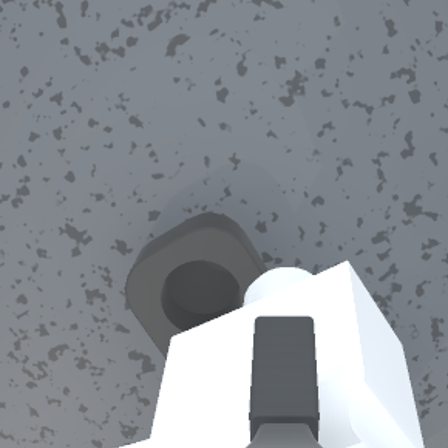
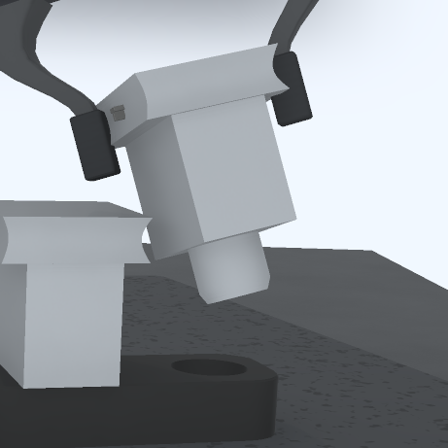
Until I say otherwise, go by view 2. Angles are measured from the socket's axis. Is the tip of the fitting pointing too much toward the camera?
Yes
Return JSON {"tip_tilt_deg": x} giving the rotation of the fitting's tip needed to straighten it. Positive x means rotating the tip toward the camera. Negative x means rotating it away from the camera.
{"tip_tilt_deg": -9}
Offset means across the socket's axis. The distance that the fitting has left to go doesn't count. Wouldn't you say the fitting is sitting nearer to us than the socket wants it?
Yes
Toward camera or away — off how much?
24 mm toward the camera.
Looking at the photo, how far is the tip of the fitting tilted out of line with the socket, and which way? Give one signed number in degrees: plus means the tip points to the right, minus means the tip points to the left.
18°
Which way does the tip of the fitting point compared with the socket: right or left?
Right
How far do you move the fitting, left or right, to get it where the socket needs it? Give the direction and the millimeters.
7 mm left
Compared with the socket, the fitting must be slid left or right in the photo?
Left
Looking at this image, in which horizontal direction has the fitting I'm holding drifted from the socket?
To the right.
